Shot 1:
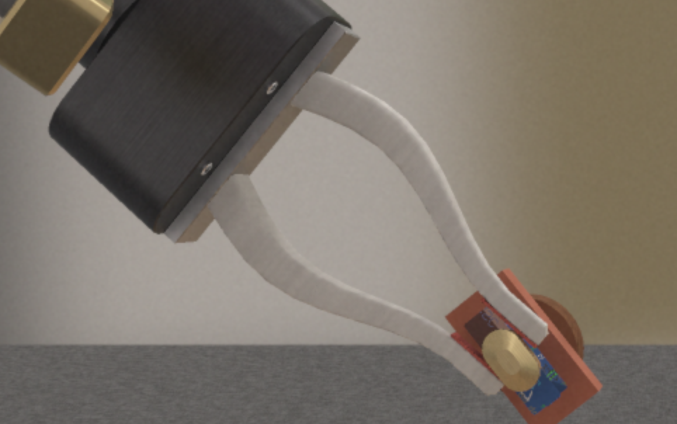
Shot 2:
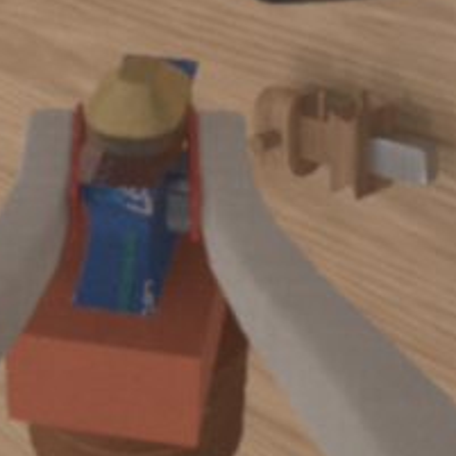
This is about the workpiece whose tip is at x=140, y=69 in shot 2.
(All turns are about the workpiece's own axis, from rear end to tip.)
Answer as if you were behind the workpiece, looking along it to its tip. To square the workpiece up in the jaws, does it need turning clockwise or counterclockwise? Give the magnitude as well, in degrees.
clockwise, 11 degrees
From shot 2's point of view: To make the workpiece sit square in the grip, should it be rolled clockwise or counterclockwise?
counterclockwise
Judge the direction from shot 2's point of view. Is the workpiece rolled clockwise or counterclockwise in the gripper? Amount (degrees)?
clockwise, 11 degrees
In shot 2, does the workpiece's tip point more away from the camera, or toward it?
toward
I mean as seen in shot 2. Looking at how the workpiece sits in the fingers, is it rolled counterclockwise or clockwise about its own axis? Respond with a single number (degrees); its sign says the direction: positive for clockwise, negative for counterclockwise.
11
